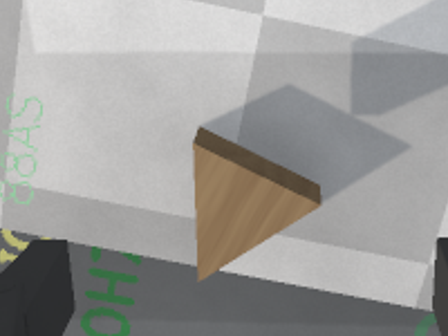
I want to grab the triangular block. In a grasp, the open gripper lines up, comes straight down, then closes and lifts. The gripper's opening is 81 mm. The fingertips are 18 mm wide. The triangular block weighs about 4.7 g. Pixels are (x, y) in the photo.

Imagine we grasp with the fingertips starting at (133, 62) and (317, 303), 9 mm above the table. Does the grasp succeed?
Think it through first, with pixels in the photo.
Way in: clear.
The fingers overlap it by 3 mm from their tips.
Width at the pads: 31 mm
Once gripped, the pads press on it head-on.
Weight: about 4.7 g
Center of mass: (239, 201), 3 mm horizontally from the middle of where it's gripped
The pads can hold that.
Answer: Yes.
